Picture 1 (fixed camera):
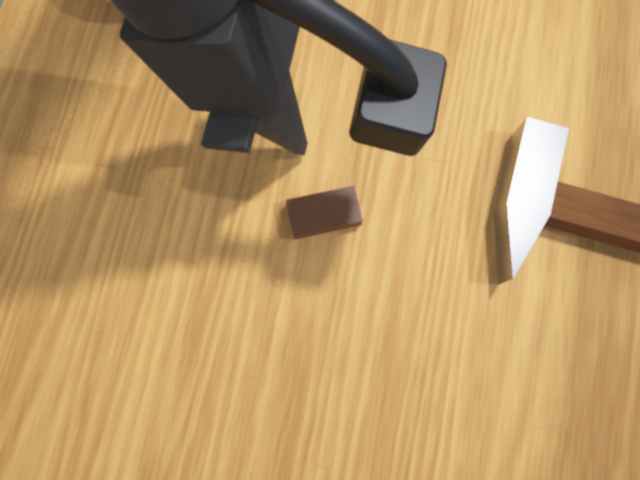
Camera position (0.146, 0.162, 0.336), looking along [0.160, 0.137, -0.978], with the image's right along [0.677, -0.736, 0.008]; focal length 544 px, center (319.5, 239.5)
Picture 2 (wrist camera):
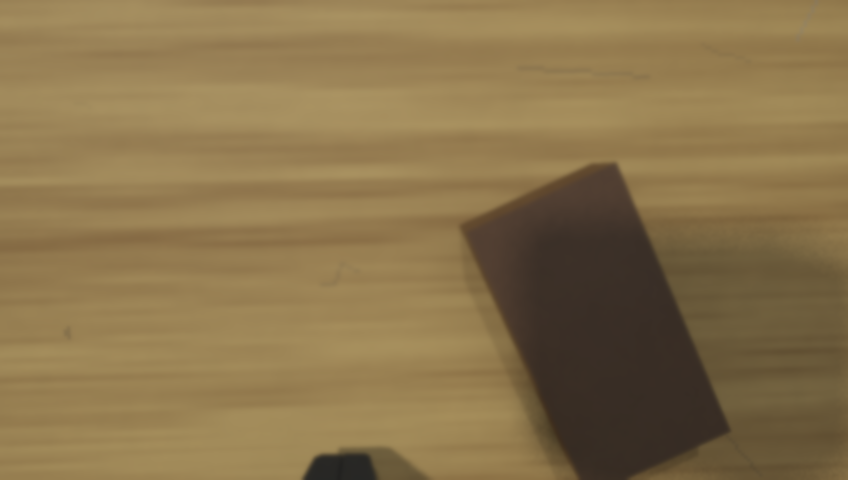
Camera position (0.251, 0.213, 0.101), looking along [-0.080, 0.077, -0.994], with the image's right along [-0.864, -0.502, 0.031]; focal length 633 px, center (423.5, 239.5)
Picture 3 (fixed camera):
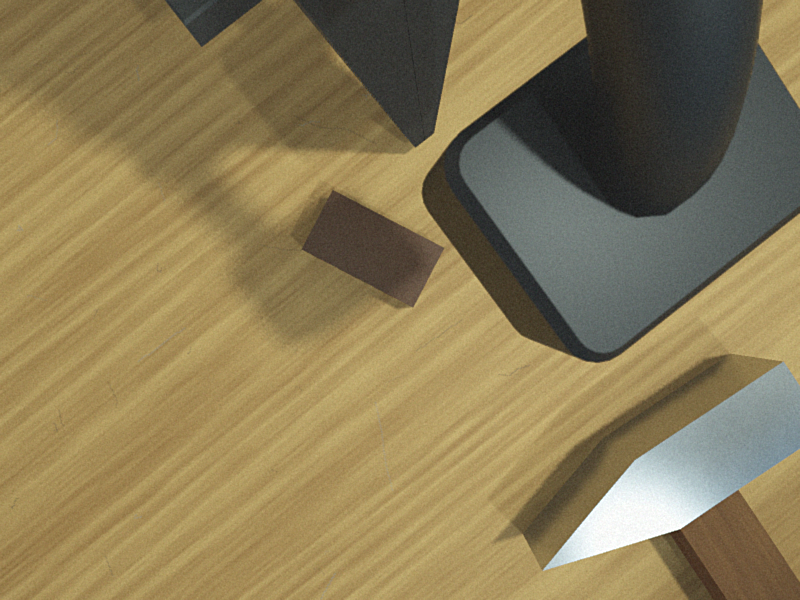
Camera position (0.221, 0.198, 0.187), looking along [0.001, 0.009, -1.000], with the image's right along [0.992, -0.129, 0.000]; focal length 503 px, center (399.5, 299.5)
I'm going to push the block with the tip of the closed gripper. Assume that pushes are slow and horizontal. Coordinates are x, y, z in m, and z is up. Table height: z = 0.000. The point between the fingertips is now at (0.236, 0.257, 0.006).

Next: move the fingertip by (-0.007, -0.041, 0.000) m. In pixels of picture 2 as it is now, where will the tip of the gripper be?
(513, 265)

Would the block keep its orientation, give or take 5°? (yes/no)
no
